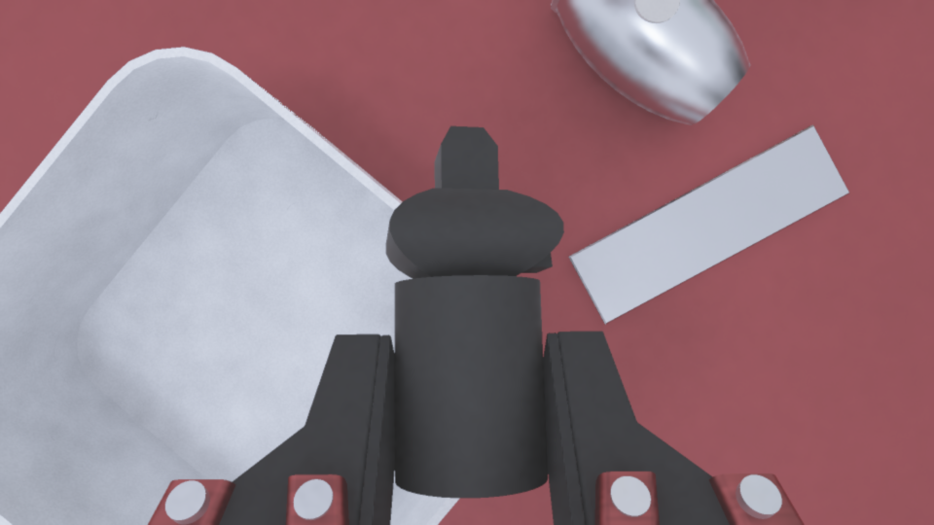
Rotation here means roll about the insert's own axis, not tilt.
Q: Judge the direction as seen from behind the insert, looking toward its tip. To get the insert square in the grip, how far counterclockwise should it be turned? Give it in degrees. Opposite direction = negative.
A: +10
